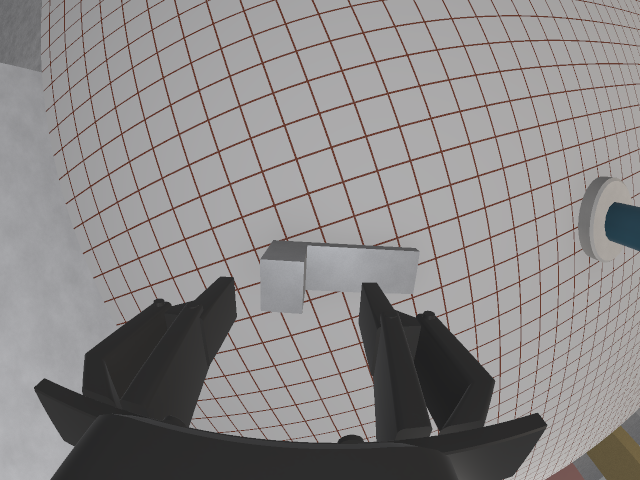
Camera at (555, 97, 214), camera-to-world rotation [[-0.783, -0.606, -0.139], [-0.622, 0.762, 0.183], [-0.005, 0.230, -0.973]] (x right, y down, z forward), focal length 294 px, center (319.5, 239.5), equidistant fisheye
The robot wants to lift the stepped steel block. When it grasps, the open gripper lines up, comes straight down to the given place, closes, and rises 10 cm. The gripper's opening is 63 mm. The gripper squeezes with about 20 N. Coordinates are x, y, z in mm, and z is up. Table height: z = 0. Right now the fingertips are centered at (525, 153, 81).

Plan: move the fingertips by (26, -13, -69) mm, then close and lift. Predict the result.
The fingers miss it, and close on air.

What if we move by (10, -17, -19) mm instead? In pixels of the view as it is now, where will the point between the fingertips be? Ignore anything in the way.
(303, 253)

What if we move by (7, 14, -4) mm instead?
(271, 308)

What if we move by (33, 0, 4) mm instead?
(240, 264)

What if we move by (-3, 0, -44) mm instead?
(305, 275)

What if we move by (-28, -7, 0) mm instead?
(348, 323)

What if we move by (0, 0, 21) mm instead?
(293, 322)

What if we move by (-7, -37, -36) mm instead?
(348, 237)

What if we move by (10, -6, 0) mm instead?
(287, 281)
